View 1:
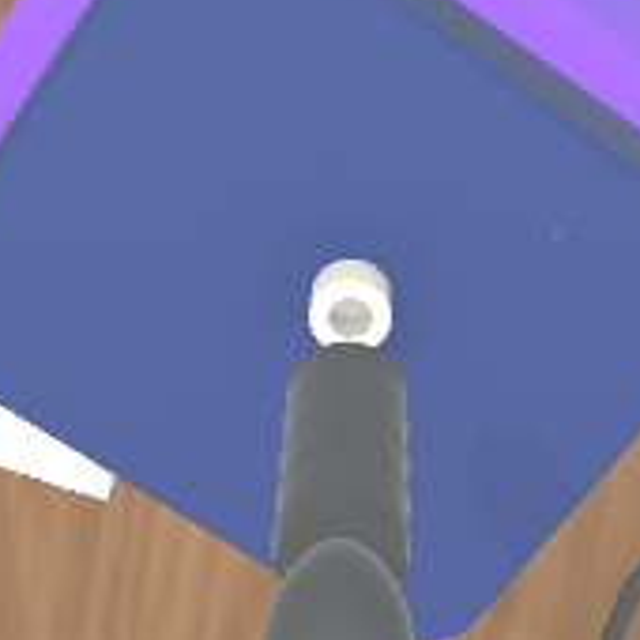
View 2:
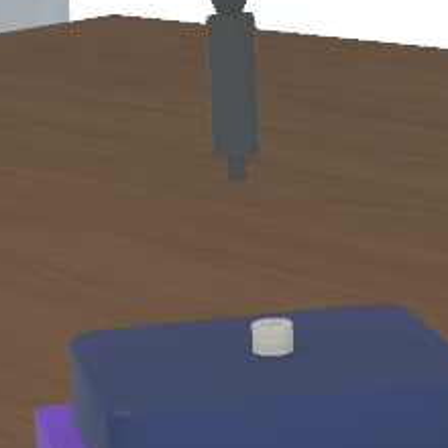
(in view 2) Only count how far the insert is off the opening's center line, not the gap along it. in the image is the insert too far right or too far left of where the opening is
too far left
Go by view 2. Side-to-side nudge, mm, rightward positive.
6.2 mm
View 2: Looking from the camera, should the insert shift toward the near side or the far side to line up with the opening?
Near side
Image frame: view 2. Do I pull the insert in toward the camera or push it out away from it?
Pull it in toward the camera, 6.0 mm.
